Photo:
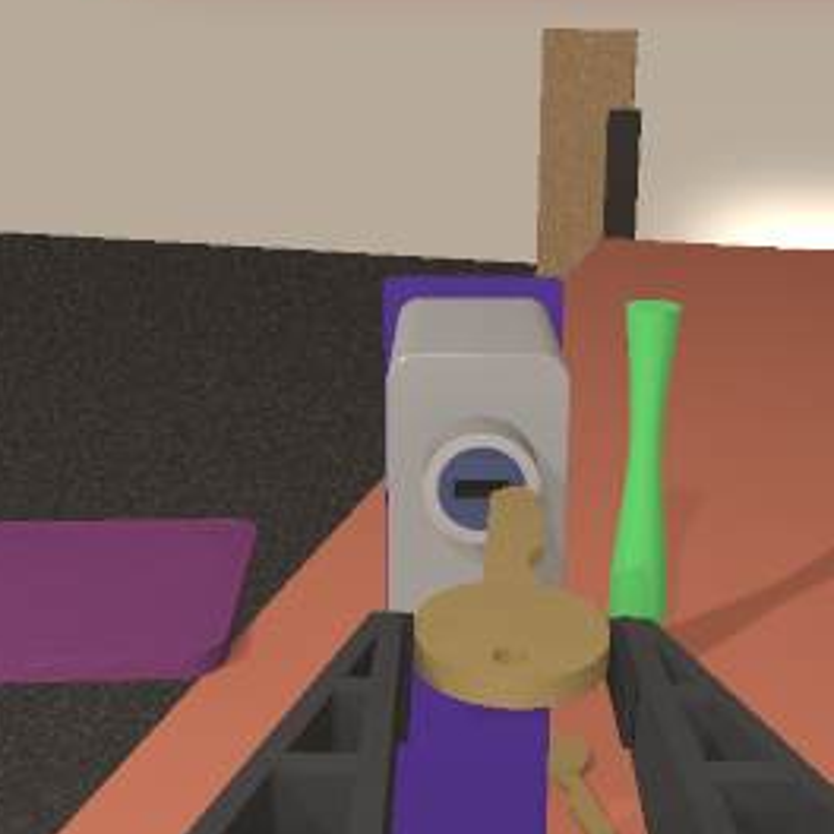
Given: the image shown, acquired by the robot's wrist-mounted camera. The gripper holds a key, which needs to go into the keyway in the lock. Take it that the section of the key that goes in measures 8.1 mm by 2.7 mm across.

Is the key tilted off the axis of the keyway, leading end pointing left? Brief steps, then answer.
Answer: Leading end at (517, 494)
50 mm back along its center line: (509, 660)
If it were straight, that would be at (542, 663)
The difference has a component of 31.8 px left
At about 8.7 px/mm, that's 31.8 / 8.7 = 3.7 mm
Its rear end leans asin(3.7 / 50) = 4° that way, so its leading end points right
Answer: No
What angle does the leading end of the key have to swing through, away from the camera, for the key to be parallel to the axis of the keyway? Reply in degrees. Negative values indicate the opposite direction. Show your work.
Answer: Leading end at (517, 494)
50 mm back along its center line: (509, 660)
If it were straight, that would be at (542, 663)
The difference has a component of 6.0 px towards the camera
At about 7.74 px/mm, that's 6.0 / 7.74 = 0.8 mm
Its rear end leans asin(0.8 / 50) = 1° that way, so its leading end points away from the camera
Answer: -1
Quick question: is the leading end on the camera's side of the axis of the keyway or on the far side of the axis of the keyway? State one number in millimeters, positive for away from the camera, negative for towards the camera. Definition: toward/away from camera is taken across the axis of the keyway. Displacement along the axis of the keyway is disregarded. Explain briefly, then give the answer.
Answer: Leading end at (517, 494), keyway at (481, 489)
Gap along the axis ≈ 0.2 mm
Pushed straight in, it lands at (517, 494)
Its miss has a component of 8.7 px away from the camera
Scale that way ≈ 5.91 px/mm
Offset = 8.7 / 5.91 = 1.5 mm
Answer: +1.5
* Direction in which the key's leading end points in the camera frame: [0.07, -0.26, 0.96]
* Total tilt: 4 degrees
